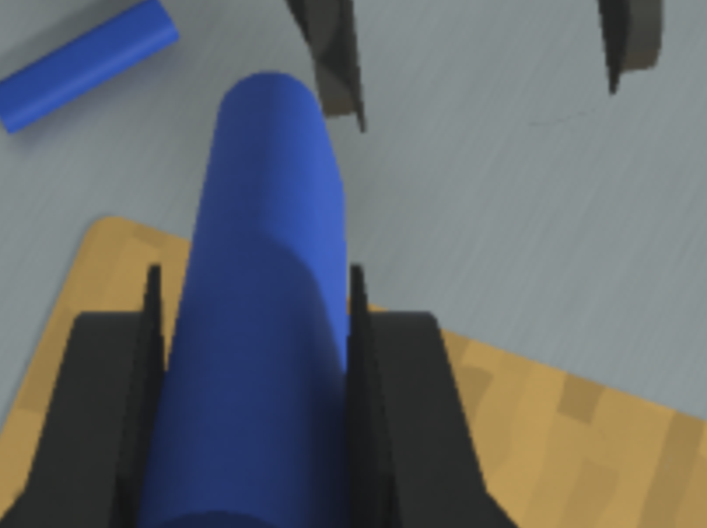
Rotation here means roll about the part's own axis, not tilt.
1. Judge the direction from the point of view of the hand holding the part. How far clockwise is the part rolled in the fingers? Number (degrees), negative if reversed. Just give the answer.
-17.8

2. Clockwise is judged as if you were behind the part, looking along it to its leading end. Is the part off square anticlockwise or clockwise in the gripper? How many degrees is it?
17.8° anticlockwise

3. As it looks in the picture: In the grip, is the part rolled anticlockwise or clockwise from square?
Anticlockwise

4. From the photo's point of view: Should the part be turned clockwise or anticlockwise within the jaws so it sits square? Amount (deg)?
17.8° clockwise
